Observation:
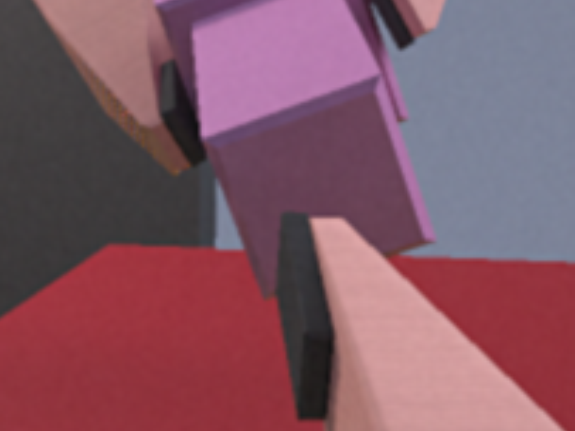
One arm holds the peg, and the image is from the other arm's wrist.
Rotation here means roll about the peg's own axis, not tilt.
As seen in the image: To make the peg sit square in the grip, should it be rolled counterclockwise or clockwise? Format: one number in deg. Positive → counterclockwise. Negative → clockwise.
10.4
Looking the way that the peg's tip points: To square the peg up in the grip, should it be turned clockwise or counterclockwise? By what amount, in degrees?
10.4 deg clockwise
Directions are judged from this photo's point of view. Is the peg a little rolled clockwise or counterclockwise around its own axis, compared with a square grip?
Clockwise
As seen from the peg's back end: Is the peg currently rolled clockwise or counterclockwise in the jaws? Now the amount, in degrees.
10.4 deg counterclockwise
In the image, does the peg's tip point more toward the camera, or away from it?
Toward
